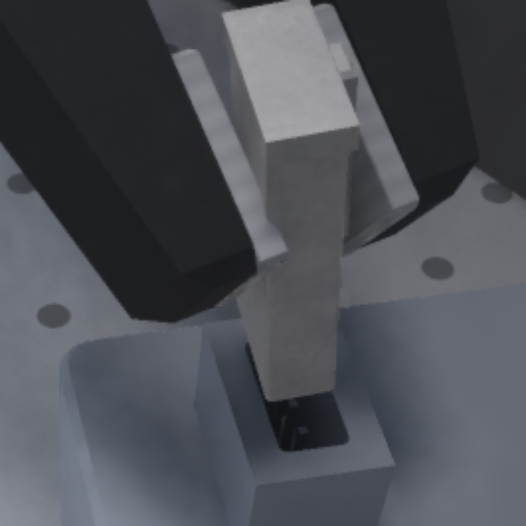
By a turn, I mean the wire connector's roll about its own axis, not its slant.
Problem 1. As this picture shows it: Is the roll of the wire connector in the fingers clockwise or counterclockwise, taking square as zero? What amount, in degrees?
Clockwise, 20°
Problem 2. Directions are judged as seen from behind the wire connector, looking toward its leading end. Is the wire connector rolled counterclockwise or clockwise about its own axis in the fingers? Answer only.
Clockwise
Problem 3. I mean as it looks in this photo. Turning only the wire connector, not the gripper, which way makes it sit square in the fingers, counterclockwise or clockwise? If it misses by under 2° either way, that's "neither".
Counterclockwise
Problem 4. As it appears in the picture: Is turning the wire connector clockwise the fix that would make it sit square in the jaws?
No
